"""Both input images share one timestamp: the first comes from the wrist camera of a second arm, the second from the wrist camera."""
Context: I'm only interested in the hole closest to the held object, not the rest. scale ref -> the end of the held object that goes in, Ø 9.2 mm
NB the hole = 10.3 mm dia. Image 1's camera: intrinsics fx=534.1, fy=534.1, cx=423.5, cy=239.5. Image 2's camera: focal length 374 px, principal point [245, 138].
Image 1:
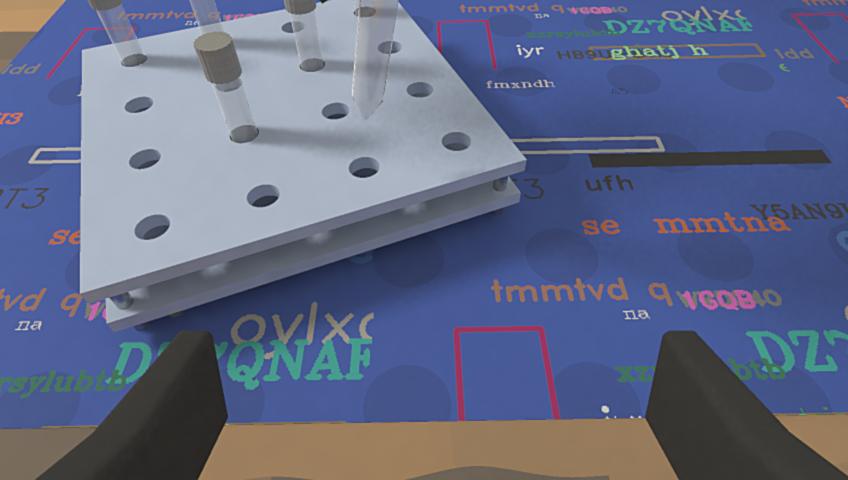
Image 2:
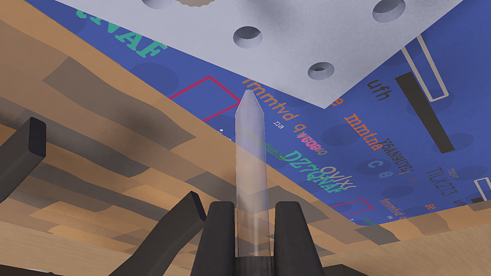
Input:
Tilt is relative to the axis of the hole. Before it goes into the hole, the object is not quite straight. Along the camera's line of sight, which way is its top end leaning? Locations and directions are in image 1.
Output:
Toward the camera

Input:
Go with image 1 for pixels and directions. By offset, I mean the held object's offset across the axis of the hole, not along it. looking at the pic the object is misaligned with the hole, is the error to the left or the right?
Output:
to the right

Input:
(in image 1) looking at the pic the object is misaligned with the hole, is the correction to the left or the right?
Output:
to the left

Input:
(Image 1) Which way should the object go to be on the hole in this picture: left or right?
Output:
left

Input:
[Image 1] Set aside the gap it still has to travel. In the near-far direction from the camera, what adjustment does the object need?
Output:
Move it farther from the camera.

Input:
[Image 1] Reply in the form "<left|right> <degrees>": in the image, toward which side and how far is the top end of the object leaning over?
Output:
right 10

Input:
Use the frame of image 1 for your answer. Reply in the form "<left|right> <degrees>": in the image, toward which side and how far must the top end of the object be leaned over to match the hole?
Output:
left 10

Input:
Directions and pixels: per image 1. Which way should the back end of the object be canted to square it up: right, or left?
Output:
It should be canted left.
